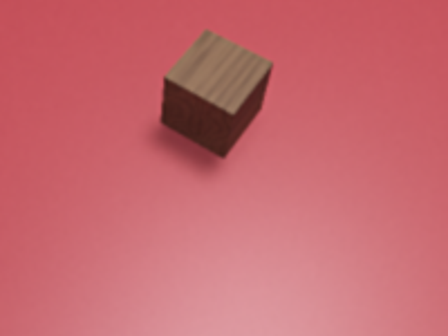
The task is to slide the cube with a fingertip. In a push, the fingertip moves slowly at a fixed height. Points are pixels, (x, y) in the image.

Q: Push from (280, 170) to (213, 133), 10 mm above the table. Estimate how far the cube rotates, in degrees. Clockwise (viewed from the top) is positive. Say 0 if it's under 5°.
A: 37
